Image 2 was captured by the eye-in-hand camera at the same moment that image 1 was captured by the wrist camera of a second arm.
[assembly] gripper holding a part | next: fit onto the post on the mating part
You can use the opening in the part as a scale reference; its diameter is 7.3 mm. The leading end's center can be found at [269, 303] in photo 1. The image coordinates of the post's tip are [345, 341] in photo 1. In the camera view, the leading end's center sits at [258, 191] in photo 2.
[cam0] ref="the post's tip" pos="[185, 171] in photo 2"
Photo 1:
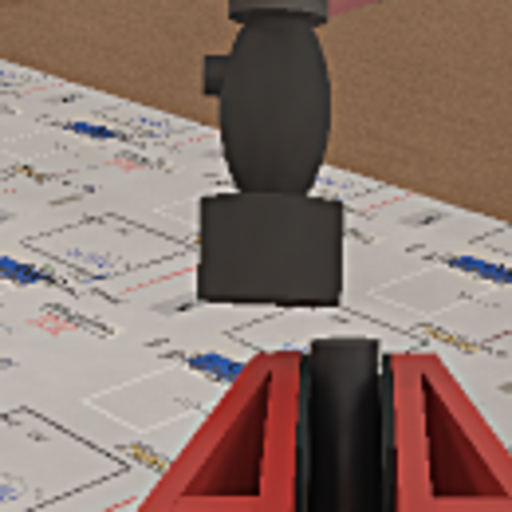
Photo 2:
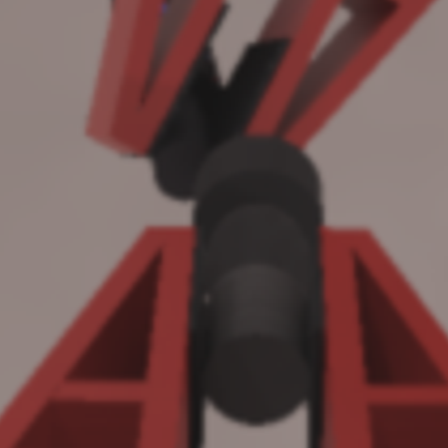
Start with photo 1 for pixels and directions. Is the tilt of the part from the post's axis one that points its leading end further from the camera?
No

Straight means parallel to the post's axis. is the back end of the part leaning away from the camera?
yes

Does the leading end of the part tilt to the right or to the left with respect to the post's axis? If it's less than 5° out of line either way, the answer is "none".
none

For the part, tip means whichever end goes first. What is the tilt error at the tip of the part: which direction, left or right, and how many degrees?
Left, 3°

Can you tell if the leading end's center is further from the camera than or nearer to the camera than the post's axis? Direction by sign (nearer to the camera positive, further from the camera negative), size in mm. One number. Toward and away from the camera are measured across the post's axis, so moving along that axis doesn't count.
3

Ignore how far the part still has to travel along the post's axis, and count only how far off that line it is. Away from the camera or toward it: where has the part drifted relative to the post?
Toward it
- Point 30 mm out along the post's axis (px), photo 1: [342, 21]
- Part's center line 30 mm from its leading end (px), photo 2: [256, 326]
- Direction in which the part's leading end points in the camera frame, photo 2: [0.01, -0.49, 0.87]
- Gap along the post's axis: 4 mm
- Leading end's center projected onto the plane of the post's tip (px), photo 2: [255, 180]
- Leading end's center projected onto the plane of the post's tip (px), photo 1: [269, 344]

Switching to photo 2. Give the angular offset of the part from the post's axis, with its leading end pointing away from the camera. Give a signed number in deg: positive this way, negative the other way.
-4

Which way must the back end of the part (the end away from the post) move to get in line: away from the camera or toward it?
Toward it
